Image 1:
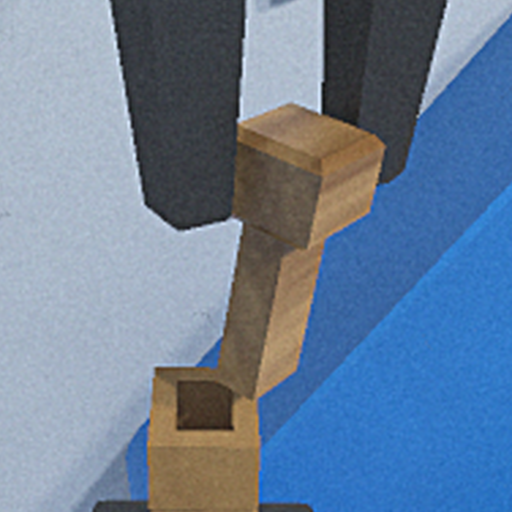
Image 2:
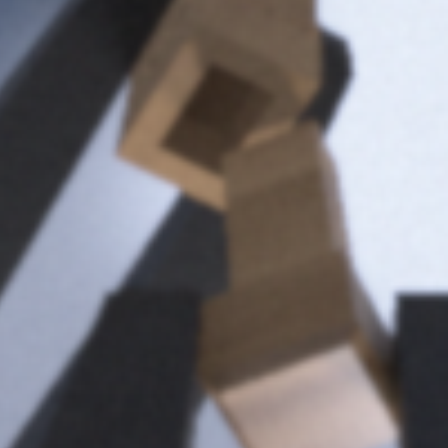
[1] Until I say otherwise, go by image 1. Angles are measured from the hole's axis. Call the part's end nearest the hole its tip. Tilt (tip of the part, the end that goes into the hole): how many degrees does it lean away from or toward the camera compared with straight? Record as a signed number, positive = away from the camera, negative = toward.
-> 2°
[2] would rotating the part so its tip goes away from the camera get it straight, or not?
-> no
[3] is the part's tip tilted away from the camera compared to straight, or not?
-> yes
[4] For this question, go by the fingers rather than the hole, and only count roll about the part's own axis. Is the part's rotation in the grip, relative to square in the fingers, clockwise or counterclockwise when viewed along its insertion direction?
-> Counterclockwise
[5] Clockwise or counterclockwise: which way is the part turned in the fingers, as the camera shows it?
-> counterclockwise
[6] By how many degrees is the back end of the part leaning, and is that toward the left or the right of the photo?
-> 8°, toward the right.
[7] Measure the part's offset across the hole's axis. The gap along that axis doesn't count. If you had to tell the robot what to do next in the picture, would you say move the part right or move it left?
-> I'd say move it left.
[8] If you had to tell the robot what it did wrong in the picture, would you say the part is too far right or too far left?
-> I'd say it's too far right.
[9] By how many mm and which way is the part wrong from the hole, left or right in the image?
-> 5 mm right
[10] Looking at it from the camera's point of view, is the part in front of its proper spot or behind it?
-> behind
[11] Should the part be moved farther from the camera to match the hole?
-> No
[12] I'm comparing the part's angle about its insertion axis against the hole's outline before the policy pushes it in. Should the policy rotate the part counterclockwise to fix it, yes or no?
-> Yes.
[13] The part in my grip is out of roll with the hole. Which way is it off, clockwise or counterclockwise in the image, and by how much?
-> Clockwise, by 37°.
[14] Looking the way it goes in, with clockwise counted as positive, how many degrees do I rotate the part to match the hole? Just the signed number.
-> -37
